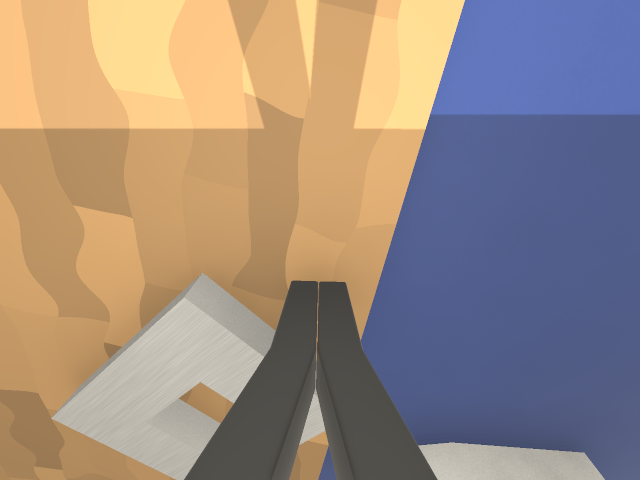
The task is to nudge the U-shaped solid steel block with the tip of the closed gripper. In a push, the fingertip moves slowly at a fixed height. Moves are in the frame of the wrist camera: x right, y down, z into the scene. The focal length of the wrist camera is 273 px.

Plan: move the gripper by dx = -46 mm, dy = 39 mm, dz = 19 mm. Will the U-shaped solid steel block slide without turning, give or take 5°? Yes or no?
Yes
